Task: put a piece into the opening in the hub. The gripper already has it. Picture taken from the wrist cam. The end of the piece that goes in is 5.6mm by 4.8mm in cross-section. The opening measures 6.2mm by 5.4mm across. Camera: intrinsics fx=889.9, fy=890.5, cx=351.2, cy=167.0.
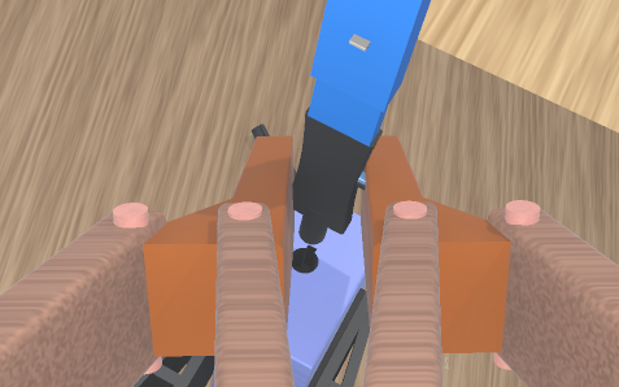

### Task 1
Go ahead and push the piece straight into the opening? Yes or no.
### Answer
Yes. It's lined up and straight, so slide it straight in.

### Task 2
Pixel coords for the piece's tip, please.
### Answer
(311, 233)

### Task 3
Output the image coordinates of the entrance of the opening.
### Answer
(304, 260)

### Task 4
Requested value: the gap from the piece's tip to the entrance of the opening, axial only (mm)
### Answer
10.0 mm

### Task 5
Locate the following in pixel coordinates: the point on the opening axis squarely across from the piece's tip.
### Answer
(311, 233)

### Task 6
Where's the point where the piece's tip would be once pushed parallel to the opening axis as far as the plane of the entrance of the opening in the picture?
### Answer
(304, 260)
